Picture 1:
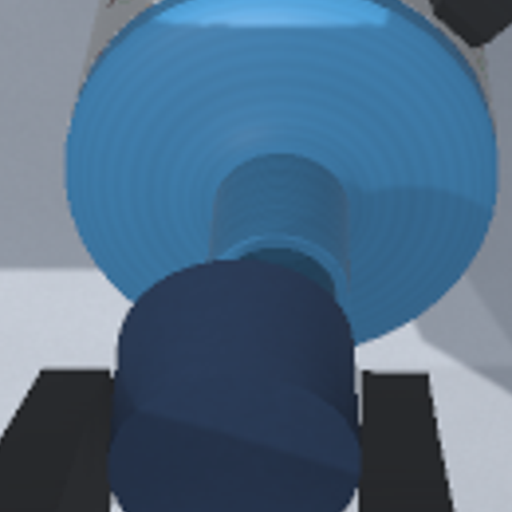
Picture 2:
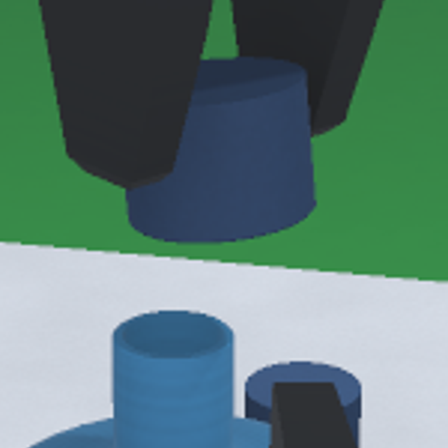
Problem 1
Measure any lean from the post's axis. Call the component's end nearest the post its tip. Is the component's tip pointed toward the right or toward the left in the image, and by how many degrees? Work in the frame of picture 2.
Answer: Toward the right, 5°

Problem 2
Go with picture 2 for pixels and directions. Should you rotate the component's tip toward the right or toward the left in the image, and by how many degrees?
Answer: Toward the left, 5°

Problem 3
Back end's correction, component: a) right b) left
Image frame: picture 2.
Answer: a

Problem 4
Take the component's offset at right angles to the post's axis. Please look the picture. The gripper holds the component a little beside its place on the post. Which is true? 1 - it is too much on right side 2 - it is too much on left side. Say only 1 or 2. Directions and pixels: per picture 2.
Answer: 1

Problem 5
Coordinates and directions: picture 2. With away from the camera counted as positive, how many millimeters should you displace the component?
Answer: 1.2 mm

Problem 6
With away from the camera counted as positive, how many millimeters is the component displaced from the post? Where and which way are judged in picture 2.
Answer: -1.2 mm

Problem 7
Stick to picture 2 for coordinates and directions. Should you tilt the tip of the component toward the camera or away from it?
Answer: away

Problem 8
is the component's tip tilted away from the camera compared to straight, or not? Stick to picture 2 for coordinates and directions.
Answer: no
